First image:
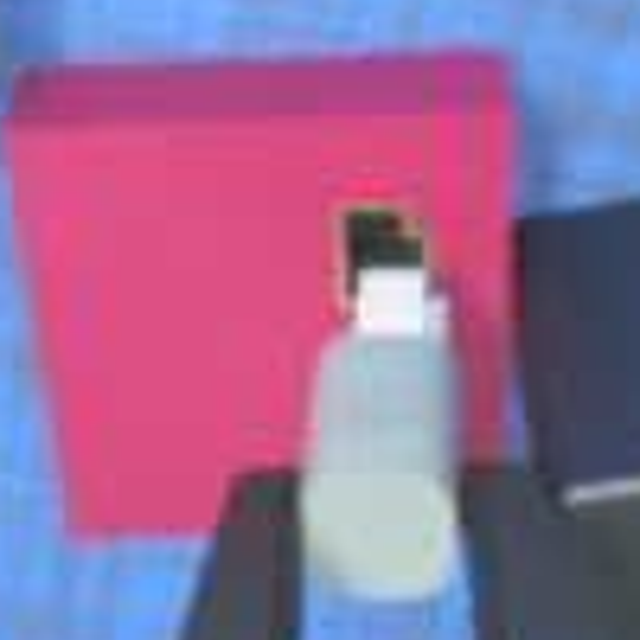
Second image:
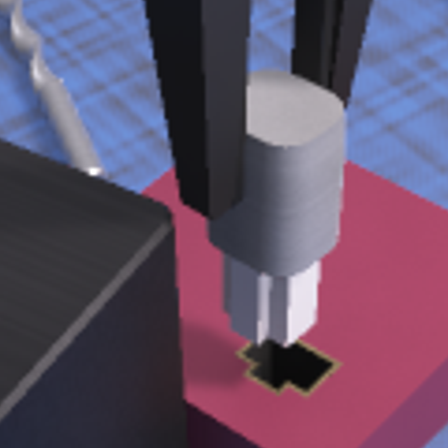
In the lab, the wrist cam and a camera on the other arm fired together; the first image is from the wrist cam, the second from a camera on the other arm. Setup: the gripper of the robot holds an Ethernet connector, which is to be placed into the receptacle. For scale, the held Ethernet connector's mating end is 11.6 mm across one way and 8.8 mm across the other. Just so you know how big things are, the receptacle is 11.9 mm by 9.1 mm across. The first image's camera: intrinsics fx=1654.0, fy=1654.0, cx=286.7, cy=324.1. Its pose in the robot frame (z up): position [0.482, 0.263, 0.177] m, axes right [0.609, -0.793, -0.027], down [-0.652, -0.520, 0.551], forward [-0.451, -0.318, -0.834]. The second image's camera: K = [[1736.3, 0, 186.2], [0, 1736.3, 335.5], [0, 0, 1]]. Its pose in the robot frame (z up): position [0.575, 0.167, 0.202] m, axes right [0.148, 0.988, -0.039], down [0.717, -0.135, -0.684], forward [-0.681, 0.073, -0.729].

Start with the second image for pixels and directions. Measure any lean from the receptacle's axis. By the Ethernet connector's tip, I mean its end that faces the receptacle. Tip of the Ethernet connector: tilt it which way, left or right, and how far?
2.2° to the right
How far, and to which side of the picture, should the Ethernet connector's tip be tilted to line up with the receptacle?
2.2° to the right
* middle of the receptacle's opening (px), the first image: x=374, y=256
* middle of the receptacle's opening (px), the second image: x=288, y=359
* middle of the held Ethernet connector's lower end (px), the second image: x=268, y=318
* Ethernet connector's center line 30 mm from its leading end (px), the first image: x=381, y=489
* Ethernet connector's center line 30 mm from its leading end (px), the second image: x=276, y=148
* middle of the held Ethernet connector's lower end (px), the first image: x=394, y=314
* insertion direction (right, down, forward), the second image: [0.04, 0.68, 0.73]
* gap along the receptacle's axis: 9.0 mm
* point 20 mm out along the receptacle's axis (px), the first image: x=377, y=356
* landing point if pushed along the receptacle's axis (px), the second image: x=268, y=360
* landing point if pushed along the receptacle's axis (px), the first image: x=392, y=271
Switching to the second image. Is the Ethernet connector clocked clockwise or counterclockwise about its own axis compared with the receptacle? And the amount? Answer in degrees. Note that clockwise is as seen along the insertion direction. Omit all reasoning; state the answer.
0.0 deg
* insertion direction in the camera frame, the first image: [0.03, -0.55, 0.83]
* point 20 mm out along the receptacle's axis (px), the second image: x=288, y=260
